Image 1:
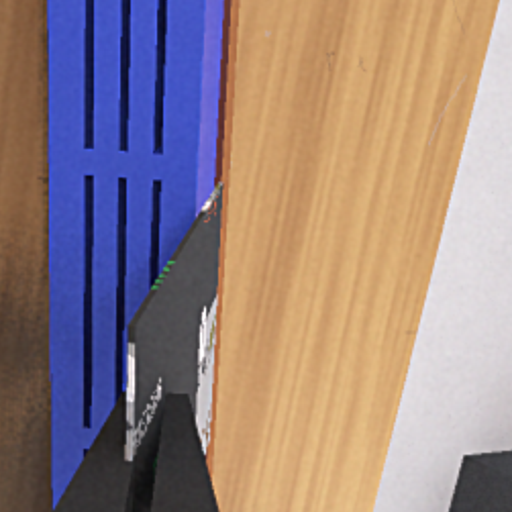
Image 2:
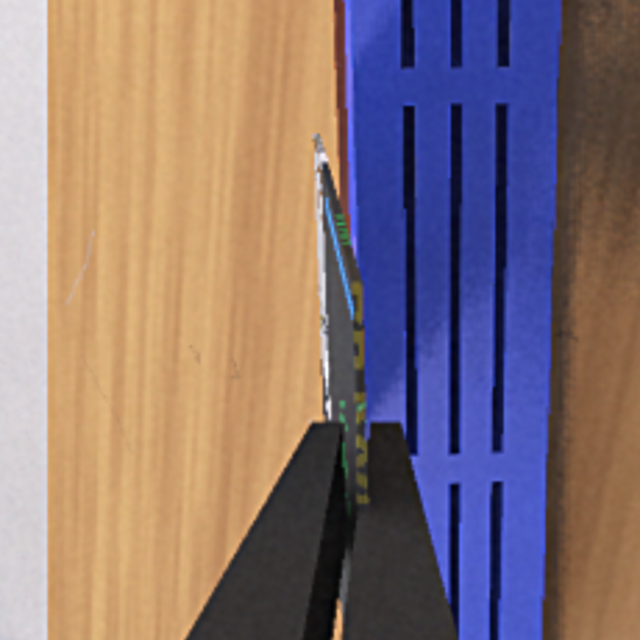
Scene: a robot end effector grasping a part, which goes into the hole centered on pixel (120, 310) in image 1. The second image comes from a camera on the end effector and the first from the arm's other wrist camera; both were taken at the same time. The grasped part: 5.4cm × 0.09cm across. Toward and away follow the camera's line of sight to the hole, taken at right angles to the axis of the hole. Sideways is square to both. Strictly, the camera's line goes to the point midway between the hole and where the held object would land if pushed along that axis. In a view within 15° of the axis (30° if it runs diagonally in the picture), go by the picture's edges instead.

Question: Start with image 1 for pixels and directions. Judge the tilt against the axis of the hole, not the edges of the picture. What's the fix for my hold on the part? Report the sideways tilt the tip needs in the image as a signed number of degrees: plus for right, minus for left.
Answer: -2°
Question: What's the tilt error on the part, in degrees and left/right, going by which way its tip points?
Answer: 2° right
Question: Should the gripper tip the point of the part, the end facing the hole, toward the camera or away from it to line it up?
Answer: Away from it
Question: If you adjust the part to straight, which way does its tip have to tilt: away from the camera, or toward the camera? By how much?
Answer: Away from the camera, 2 degrees
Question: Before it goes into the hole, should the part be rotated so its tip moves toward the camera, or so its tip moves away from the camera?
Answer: It should be rotated so its tip moves away from the camera.
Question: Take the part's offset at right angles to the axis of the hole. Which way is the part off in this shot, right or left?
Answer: It's off to the right.
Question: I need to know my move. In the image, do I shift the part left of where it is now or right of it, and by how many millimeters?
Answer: Left of it, 18.1 mm
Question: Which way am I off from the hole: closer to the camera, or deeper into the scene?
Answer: Closer to the camera.
